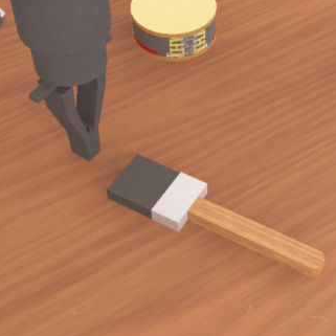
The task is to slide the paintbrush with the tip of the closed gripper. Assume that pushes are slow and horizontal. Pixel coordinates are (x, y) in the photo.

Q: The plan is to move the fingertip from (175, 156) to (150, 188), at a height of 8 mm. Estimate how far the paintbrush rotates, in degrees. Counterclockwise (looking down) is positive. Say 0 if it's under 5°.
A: 16
